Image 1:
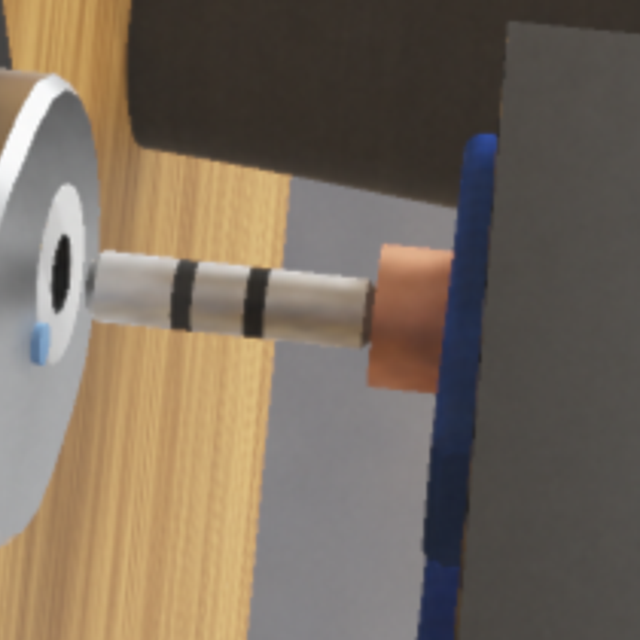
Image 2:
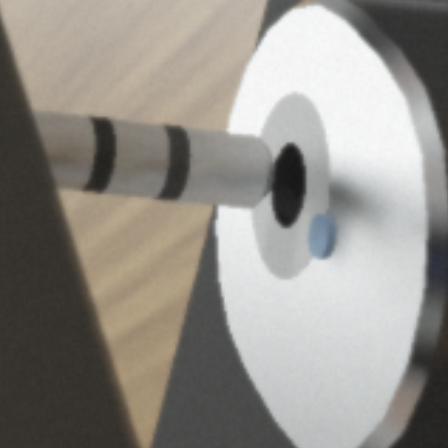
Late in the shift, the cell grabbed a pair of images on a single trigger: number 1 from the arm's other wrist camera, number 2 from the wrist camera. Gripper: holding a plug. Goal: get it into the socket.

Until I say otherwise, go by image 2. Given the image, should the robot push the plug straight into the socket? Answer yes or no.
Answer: Yes. It's lined up and straight, so guide it straight in.
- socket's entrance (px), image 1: (60, 273)
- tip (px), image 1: (90, 285)
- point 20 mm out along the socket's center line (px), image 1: (469, 309)
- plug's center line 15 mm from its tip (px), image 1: (395, 317)
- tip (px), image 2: (263, 173)
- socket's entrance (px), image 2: (289, 185)
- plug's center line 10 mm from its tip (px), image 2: (54, 150)
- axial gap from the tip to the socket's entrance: 1.4 mm
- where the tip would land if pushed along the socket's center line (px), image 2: (292, 176)
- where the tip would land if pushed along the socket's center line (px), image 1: (61, 282)
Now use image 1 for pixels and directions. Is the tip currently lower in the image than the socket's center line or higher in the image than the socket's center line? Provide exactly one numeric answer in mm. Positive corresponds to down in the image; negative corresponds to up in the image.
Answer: +0.4
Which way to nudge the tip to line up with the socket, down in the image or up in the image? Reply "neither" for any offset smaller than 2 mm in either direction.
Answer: neither
